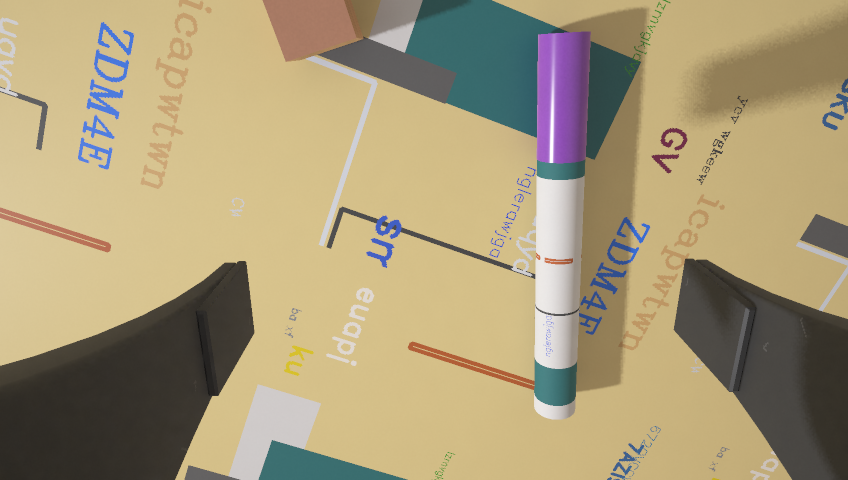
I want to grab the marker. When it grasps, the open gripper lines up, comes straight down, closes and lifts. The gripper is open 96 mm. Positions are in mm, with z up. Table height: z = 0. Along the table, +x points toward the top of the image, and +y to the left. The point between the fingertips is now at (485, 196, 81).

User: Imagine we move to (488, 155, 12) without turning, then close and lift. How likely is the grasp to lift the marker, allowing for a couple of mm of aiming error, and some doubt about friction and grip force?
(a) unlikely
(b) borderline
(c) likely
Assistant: b
